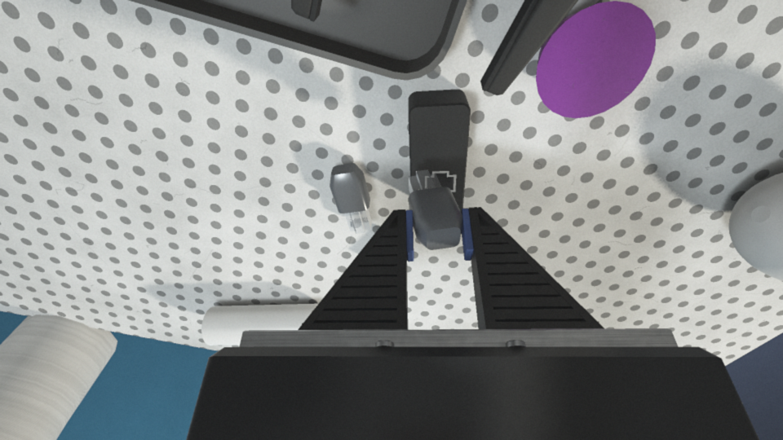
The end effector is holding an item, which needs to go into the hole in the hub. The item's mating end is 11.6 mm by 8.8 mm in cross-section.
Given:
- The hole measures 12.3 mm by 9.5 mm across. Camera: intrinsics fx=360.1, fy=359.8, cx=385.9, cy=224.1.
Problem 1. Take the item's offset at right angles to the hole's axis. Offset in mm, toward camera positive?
9.6 mm

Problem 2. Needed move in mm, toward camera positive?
-9.6 mm

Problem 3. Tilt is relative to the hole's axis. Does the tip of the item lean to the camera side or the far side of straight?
It leans to the camera side, by 2°.

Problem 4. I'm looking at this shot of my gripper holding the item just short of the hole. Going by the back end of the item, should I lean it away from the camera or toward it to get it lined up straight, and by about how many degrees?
Toward the camera, 2°

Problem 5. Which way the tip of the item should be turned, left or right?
It should be turned to the right.

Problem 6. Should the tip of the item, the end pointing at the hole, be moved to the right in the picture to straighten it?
Yes

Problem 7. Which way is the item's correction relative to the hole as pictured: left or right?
Right

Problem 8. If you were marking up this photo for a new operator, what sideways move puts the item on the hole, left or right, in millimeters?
Right, 7.9 mm

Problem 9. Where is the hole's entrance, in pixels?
(440, 183)

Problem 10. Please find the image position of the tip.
(422, 181)

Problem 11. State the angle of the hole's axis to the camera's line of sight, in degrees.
33 deg

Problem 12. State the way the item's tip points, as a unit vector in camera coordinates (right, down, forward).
[-0.12, -0.63, 0.77]

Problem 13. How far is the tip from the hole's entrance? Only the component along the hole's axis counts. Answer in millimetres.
11.0 mm

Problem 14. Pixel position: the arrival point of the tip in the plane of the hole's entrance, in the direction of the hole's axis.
(421, 168)

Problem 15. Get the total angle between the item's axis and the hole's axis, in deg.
10 deg

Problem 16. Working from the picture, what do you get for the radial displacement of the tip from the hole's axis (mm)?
12.4 mm
